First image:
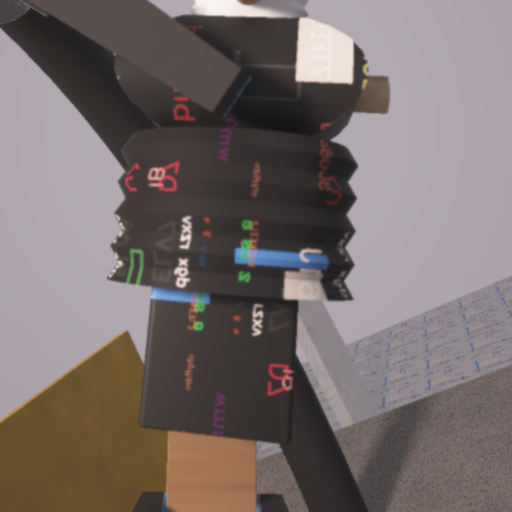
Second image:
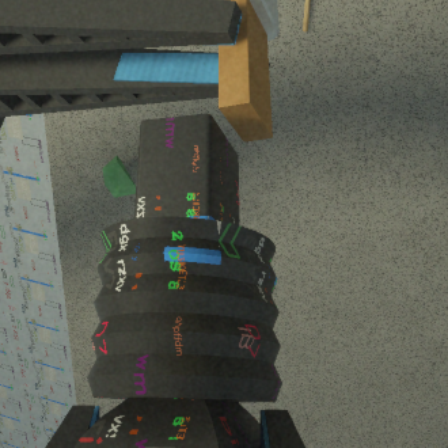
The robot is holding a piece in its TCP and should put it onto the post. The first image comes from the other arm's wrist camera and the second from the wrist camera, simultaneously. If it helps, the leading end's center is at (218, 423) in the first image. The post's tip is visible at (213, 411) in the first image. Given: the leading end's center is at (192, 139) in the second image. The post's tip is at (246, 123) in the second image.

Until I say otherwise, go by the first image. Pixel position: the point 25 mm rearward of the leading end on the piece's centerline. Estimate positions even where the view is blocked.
(228, 284)
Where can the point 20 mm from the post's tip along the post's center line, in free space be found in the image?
(214, 311)
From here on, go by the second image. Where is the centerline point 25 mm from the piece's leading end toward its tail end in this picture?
(190, 249)
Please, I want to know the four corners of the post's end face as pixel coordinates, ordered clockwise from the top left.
(218, 107), (250, 102), (273, 137), (243, 142)
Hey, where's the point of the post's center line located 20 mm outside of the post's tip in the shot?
(249, 209)
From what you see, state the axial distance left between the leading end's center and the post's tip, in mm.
1.1
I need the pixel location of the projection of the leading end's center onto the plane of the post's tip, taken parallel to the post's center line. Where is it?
(192, 135)
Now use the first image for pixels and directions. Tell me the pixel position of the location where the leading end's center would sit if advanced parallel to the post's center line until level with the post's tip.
(218, 429)
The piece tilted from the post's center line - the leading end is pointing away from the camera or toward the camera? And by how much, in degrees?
1° away
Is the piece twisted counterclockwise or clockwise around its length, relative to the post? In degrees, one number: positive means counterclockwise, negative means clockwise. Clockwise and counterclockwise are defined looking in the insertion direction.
-5
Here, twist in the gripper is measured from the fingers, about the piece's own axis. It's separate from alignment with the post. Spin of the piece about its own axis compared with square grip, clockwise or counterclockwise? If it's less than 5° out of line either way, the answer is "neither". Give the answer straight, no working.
counterclockwise
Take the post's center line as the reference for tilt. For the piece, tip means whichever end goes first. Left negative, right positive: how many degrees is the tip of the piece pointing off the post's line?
-4°
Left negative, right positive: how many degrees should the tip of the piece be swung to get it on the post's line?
4°
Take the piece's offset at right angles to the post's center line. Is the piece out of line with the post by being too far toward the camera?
Yes
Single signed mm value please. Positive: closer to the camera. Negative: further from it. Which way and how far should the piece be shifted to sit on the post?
-13.8
